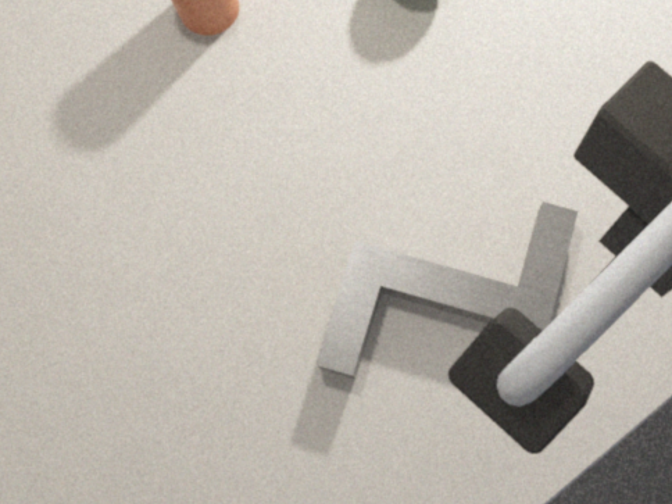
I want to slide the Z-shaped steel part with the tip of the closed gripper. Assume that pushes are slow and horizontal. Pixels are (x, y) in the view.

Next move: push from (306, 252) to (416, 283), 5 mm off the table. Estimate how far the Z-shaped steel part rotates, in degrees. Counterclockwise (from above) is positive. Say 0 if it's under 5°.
0
